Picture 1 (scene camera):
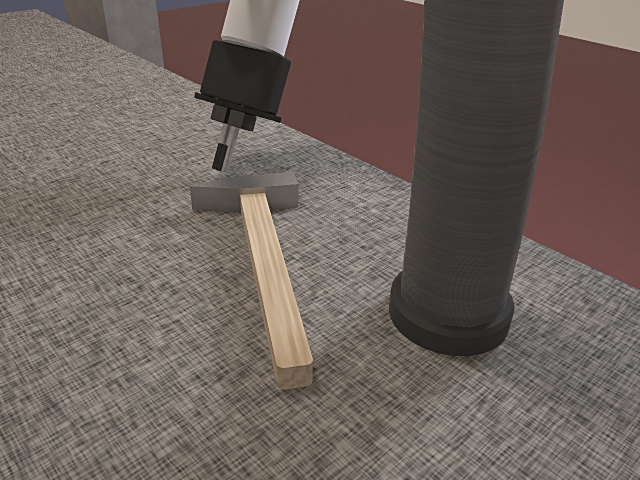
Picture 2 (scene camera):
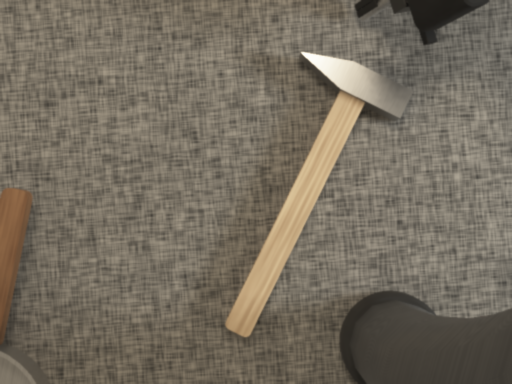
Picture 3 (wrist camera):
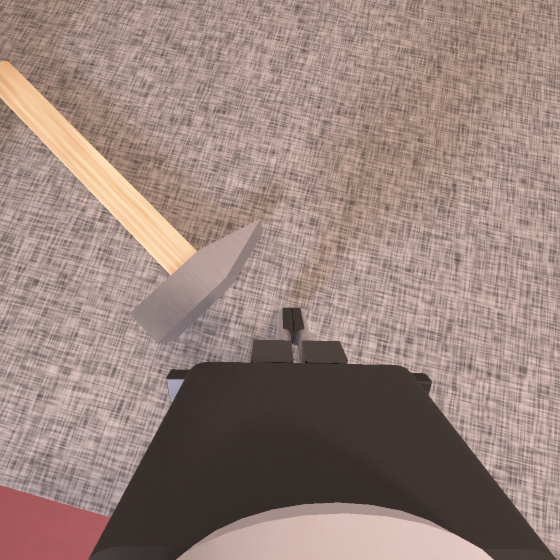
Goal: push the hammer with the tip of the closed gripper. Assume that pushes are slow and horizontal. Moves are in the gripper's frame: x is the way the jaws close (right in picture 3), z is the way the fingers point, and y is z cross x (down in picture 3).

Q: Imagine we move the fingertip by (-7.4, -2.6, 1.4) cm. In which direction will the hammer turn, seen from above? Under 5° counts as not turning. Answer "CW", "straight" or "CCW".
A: straight
